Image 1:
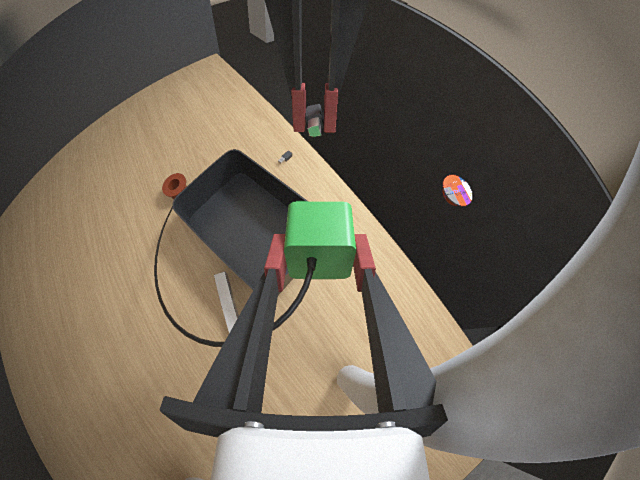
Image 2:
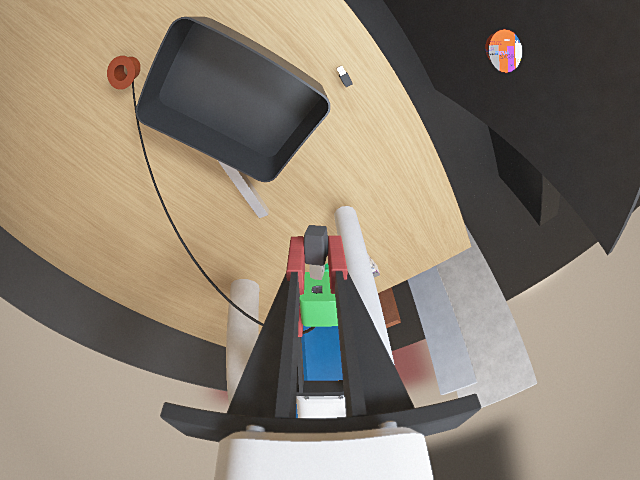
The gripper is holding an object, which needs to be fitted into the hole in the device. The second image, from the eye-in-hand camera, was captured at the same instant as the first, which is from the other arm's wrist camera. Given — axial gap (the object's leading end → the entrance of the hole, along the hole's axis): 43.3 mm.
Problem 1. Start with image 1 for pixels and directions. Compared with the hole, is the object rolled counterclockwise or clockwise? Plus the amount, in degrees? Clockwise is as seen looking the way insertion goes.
12 degrees clockwise
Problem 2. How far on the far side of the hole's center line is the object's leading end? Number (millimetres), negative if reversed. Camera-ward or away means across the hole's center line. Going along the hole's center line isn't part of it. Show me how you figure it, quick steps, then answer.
Image 1: tip at [314, 131], hole at [312, 216]
Image 2: tip at [317, 275], hole at [317, 289]
Let g be the gap along the axis, d the offset away from image 1's camera, and s the offset to the right in image 1
s ≈ -0.5 mm
In image 1 it looks 54.7 mm out along the axis: 0.75 g - 0.66 d = 54.7
In image 2 it looks 8.5 mm out along the axis: 0.73 g + 0.68 d + 0.01 s = 8.5
Solving: g = 43.2 mm, d = -33.8 mm
So: -33.8
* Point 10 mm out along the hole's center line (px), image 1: [312, 204]
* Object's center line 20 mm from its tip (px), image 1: [314, 117]
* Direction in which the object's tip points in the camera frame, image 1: [0.00, 0.81, -0.59]
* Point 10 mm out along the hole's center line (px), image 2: [316, 280]
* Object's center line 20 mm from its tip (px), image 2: [316, 247]
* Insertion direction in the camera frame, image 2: [0.01, 0.85, 0.53]
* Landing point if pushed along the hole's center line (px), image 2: [318, 321]
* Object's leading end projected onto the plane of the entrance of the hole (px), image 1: [312, 173]
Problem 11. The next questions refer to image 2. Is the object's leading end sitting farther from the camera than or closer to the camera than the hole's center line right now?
Closer
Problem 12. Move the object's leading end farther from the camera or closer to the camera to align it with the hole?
Farther
